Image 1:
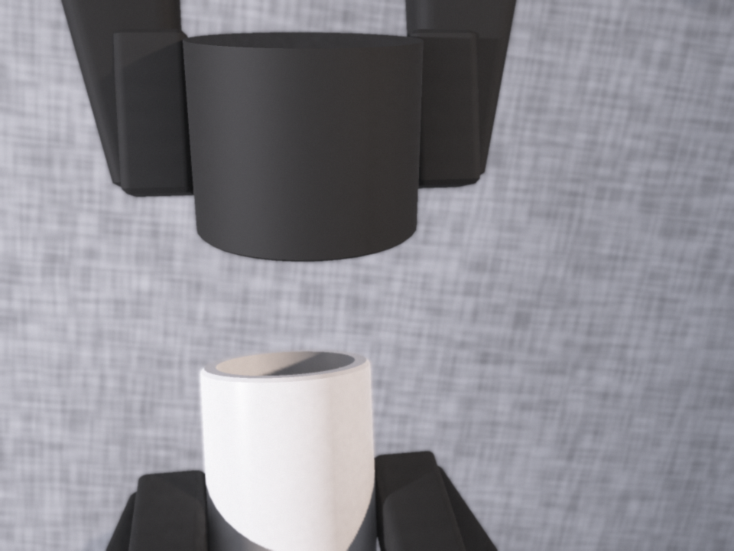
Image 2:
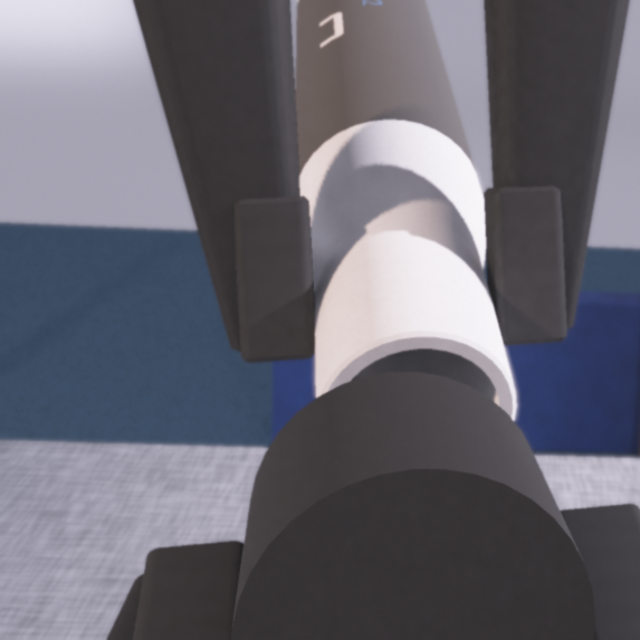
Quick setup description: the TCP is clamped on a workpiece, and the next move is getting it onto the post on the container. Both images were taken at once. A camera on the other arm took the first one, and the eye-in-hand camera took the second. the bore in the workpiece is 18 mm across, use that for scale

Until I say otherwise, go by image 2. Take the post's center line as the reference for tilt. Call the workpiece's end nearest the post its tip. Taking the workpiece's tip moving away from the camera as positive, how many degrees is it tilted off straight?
17°

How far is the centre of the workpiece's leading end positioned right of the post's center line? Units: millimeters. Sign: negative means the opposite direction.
-2.4

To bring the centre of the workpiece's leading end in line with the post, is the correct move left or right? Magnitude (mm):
Right, 2.4 mm

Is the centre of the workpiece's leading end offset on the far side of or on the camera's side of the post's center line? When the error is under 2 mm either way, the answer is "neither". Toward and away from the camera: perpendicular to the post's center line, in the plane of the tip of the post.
Camera's side

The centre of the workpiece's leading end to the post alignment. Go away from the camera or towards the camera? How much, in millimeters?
Away, 2.6 mm
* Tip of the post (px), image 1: (286, 362)
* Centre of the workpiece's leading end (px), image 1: (307, 226)
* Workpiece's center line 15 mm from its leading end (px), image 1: (304, 70)
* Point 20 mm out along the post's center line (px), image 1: (277, 166)
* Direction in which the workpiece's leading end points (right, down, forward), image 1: [-0.01, 0.94, 0.35]
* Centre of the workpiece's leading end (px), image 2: (398, 508)
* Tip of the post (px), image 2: (418, 416)
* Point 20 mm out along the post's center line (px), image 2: (442, 591)
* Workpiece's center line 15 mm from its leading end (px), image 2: (414, 614)
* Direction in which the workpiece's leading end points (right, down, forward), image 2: [-0.18, -0.20, 0.96]
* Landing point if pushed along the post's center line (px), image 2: (387, 395)
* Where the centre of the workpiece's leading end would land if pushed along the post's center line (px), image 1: (313, 364)

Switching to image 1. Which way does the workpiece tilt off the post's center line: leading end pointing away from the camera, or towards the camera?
Away

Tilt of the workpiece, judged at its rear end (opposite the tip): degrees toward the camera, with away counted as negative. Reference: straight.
17°

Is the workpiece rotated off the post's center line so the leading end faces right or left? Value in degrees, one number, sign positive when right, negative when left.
-1
